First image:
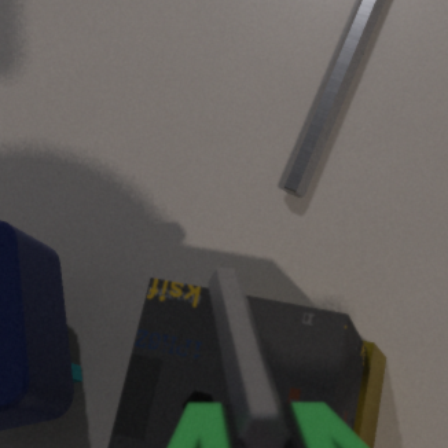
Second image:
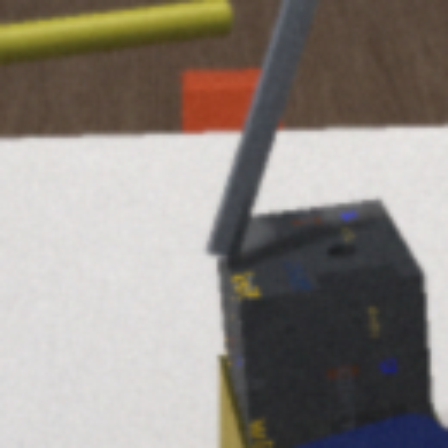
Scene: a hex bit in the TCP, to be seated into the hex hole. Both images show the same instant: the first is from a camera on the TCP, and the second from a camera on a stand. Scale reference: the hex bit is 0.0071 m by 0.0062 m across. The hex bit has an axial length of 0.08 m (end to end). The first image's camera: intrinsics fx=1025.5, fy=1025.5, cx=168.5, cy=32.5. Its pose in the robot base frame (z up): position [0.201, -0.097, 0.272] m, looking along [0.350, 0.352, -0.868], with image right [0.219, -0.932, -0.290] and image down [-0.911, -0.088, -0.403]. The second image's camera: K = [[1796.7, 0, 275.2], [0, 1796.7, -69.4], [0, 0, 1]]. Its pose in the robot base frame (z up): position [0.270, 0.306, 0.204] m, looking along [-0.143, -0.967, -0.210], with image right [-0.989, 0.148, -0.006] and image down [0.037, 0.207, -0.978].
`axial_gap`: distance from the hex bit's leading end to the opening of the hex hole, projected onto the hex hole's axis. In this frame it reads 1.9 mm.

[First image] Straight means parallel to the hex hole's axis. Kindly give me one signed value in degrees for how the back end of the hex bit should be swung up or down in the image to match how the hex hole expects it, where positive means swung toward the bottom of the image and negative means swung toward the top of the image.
-30°
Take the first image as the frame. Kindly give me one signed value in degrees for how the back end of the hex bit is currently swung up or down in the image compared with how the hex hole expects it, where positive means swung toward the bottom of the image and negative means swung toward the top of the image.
+30°
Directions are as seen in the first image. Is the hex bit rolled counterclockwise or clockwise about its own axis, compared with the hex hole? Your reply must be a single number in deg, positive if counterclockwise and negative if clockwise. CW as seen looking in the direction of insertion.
+10
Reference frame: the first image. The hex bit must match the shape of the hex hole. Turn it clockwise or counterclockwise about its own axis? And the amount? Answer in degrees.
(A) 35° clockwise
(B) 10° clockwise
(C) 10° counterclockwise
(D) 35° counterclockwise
B
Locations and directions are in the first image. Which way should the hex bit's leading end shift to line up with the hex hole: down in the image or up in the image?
down
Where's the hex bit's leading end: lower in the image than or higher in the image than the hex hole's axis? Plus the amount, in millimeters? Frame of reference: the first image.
higher, 25 mm
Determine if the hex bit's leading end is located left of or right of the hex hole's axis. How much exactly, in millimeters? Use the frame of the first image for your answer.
right, 6 mm
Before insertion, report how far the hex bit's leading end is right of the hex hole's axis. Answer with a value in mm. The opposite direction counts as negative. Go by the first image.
+6
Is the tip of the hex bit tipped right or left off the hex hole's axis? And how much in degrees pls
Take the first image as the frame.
left, 14°
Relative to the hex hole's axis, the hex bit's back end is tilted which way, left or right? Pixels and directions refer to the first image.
right
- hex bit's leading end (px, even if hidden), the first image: (224, 282)
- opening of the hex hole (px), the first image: (199, 408)
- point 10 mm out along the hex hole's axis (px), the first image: (186, 400)
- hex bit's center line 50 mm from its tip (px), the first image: (245, 361)
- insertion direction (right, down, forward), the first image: [0.27, 0.47, 0.84]
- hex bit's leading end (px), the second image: (220, 258)
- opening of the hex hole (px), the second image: (342, 251)
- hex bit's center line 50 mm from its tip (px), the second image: (292, 28)
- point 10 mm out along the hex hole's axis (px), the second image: (339, 205)
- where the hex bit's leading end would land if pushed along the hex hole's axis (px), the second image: (220, 267)
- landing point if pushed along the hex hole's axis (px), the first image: (226, 284)
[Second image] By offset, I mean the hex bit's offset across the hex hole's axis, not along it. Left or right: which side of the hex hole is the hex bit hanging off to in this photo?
left
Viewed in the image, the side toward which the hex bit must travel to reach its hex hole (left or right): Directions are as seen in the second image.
Right
